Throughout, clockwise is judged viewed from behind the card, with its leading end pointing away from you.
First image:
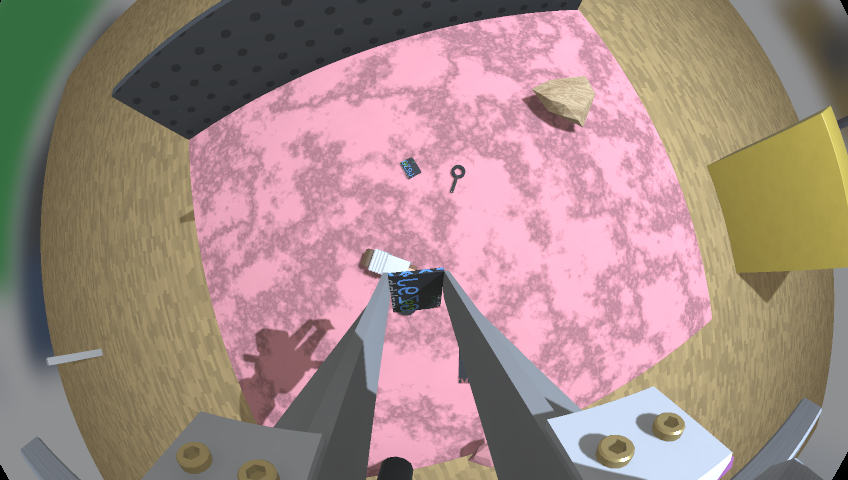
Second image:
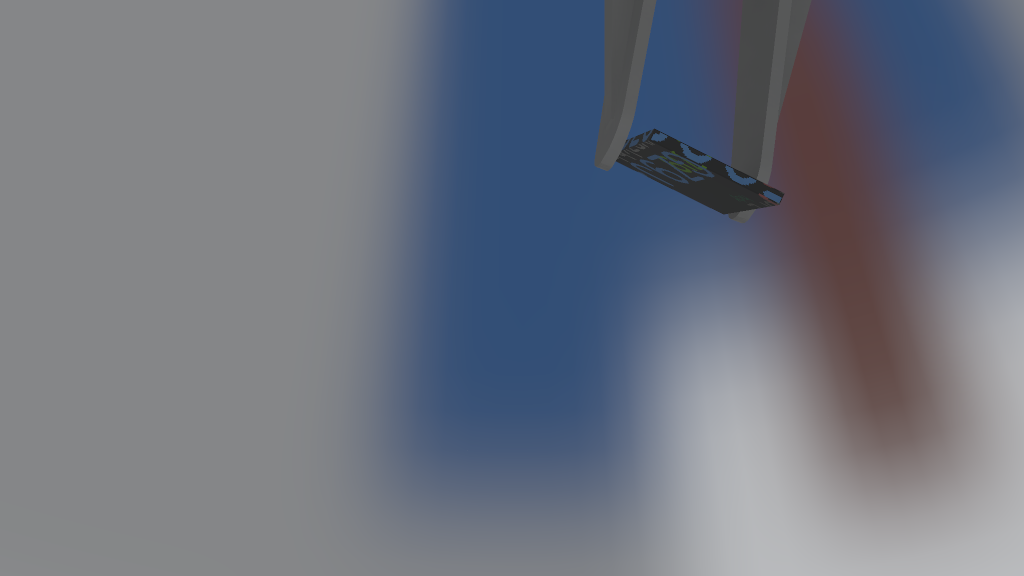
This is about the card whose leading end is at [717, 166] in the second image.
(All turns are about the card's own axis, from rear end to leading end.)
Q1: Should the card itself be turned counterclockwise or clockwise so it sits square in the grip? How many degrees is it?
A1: clockwise, 5°
